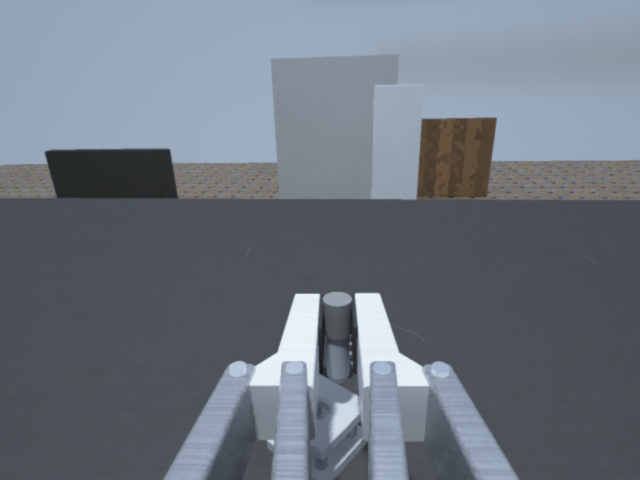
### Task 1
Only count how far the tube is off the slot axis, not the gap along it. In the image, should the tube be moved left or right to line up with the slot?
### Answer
Left

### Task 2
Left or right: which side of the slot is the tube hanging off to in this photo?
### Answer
right

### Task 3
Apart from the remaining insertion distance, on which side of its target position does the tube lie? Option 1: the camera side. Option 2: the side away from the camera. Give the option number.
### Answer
2

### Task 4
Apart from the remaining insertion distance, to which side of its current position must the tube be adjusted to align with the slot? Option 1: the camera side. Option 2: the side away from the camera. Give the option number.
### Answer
1
